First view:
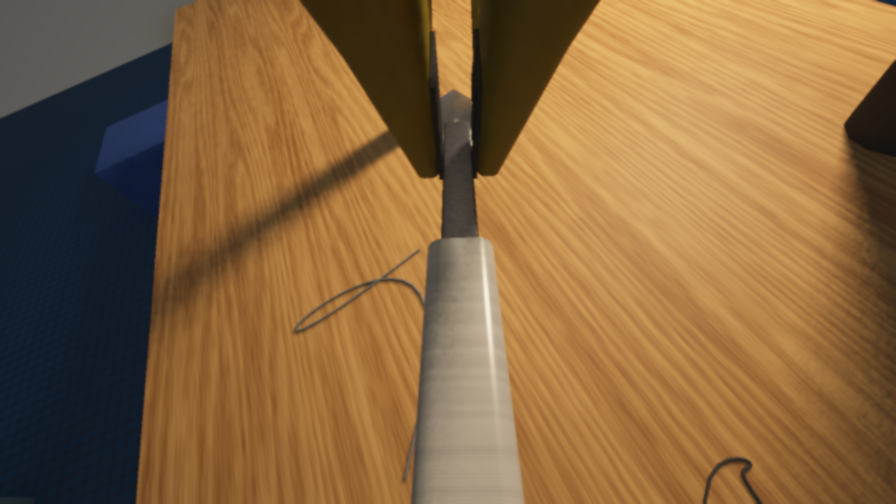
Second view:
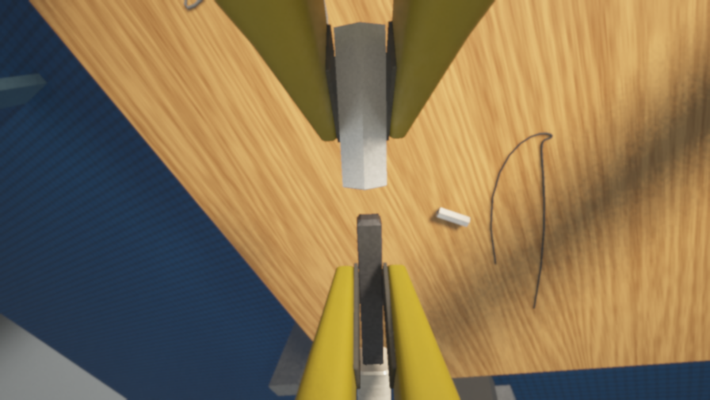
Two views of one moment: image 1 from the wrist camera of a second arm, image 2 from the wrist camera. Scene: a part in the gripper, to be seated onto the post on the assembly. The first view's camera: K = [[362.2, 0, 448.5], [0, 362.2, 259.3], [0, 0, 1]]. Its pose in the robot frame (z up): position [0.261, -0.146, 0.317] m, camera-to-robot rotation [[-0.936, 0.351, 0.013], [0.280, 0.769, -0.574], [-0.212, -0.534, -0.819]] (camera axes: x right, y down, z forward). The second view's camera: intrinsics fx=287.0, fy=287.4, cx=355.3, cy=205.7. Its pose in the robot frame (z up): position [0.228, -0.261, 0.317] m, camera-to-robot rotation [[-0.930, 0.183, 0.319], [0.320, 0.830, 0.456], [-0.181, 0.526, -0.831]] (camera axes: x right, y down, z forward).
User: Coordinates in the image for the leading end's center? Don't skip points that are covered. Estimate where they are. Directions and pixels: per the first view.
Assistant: (455, 161)
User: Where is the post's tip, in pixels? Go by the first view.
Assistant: (456, 131)
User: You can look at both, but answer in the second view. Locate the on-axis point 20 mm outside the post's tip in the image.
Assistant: (366, 136)
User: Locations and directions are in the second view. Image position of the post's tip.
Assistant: (368, 216)
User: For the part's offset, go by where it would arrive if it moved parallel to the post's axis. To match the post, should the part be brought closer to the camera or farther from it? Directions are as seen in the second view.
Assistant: Closer
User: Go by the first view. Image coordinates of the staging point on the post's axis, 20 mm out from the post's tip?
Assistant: (456, 101)
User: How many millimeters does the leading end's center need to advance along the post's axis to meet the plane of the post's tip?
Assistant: 5.6 mm
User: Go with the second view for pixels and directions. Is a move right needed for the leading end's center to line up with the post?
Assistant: Yes
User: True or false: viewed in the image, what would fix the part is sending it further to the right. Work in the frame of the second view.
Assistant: True
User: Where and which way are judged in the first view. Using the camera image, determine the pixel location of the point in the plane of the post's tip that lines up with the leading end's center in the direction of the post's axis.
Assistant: (455, 171)
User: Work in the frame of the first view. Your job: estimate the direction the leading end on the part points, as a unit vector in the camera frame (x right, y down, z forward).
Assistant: [0.00, 0.70, -0.71]
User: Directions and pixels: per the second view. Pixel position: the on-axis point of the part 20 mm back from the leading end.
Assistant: (362, 110)
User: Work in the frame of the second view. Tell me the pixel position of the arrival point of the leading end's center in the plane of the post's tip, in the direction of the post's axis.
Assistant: (365, 202)
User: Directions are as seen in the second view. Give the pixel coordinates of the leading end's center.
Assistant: (364, 183)
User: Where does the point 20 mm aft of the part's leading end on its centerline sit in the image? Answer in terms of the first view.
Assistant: (454, 131)
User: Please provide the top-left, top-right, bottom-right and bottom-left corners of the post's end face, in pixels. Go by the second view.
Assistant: (358, 213), (378, 212), (379, 220), (358, 220)
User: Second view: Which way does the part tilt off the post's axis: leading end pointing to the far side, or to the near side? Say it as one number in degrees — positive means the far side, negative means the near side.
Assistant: 0
